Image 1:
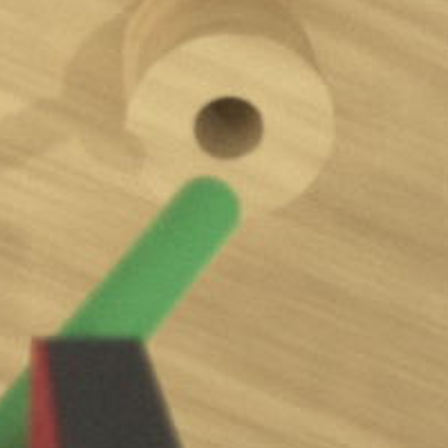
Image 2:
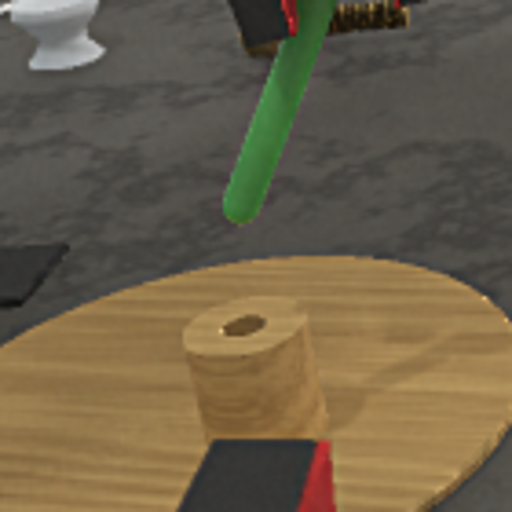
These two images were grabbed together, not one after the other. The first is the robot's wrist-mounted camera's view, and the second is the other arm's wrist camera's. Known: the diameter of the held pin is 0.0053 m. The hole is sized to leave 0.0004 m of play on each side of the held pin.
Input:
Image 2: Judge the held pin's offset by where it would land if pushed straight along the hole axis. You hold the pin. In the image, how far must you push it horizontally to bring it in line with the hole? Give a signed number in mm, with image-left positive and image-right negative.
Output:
+1.7 mm

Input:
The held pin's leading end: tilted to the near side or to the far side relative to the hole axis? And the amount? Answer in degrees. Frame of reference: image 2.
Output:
10° to the near side

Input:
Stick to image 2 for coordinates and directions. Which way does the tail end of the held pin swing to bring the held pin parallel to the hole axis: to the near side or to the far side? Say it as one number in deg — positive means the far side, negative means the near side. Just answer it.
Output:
-10

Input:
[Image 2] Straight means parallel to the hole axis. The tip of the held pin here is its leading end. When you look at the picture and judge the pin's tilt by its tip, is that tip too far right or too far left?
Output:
The tip is too far left.

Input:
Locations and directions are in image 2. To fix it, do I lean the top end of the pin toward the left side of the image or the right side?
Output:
Left side

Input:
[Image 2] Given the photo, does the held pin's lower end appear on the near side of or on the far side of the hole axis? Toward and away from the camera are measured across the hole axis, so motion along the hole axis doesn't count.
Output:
Near side
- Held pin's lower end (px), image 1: (221, 191)
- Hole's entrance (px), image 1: (228, 128)
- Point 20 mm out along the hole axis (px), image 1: (249, 239)
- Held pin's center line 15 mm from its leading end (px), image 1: (123, 310)
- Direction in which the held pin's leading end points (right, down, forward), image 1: [0.59, -0.50, 0.63]
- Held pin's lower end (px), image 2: (234, 222)
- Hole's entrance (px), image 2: (244, 325)
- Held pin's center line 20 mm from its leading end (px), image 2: (284, 89)
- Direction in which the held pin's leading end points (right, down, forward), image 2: [-0.36, 0.93, 0.07]
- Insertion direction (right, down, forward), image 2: [0.11, 0.92, 0.38]
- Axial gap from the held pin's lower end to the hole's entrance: 0.0175 m
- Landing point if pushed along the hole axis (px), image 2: (258, 331)
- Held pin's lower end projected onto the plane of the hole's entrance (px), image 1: (206, 100)

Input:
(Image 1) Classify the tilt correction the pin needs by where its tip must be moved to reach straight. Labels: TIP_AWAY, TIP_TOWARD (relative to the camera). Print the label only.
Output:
TIP_AWAY
